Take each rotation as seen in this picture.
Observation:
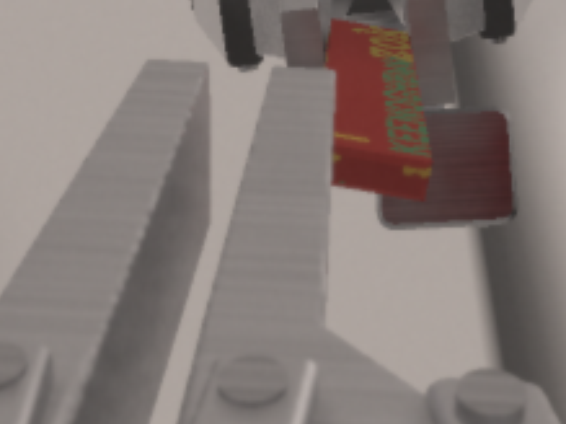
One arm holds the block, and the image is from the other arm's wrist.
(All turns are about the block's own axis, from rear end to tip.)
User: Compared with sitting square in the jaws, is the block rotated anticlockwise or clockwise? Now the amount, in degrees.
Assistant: Clockwise, 17 deg

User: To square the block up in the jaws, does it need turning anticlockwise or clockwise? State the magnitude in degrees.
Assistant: Anticlockwise, 17 deg
